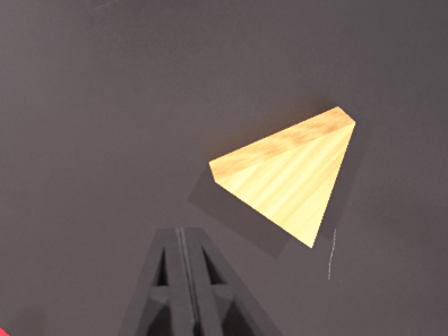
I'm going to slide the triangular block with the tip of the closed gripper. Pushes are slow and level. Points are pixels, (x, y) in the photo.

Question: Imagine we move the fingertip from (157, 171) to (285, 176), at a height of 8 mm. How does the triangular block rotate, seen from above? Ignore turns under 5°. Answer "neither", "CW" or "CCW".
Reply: neither
